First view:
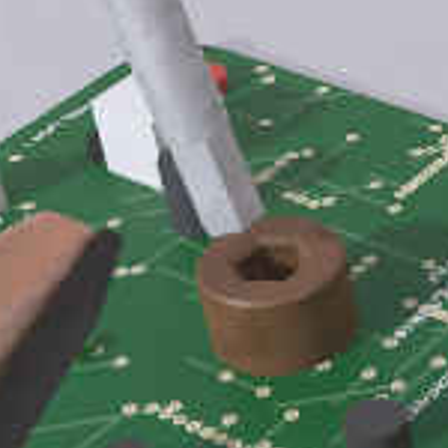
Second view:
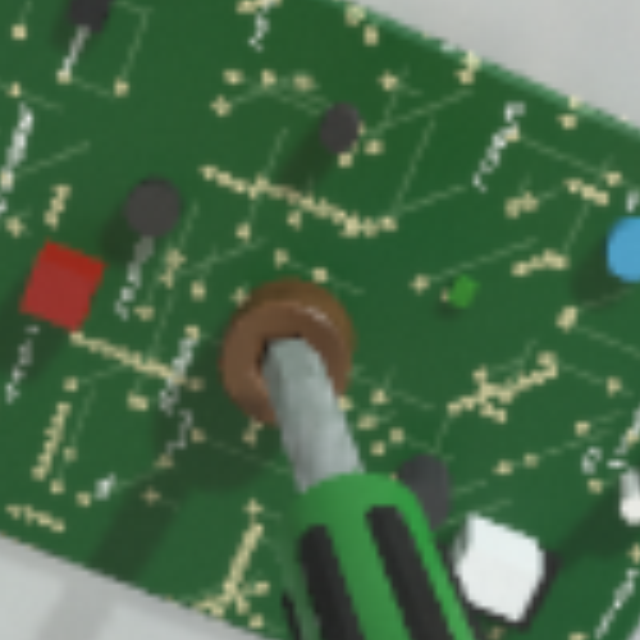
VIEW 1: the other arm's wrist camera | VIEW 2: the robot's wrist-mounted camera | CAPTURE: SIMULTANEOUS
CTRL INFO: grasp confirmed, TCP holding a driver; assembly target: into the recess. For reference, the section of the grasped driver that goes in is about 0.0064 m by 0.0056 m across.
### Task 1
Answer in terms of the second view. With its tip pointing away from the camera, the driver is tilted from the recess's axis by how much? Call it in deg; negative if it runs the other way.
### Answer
-2
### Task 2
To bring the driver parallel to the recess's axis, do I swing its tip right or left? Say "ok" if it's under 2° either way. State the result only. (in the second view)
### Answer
right
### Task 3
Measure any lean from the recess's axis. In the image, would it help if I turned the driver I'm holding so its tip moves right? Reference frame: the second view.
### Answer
Yes
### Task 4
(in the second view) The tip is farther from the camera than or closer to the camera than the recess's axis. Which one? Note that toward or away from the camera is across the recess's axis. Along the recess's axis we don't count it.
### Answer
closer
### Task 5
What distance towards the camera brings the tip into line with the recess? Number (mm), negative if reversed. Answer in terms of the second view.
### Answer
-3.1
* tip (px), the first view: x=236, y=223
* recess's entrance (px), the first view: x=270, y=258
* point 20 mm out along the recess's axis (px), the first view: x=231, y=81
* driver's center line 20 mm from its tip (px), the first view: x=154, y=31
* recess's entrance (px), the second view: x=284, y=367
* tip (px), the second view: x=290, y=362
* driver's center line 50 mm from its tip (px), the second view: x=381, y=625
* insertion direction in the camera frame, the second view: [0.06, -0.47, 0.88]
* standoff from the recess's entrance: 6.1 mm
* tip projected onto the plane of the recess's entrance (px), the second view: x=295, y=342
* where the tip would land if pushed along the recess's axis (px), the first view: x=247, y=275
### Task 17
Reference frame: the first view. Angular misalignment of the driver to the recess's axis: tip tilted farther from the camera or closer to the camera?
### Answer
closer
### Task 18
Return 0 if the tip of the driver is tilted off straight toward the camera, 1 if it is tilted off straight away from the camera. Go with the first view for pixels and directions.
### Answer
0
